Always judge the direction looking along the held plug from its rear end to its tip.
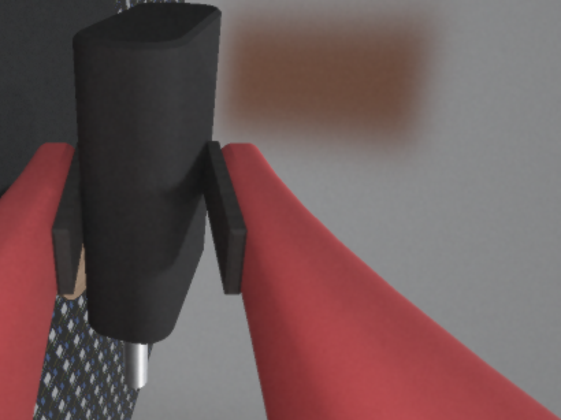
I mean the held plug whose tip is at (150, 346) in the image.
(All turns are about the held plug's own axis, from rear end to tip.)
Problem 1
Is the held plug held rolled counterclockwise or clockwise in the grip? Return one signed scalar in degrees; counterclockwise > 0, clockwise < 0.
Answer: -17
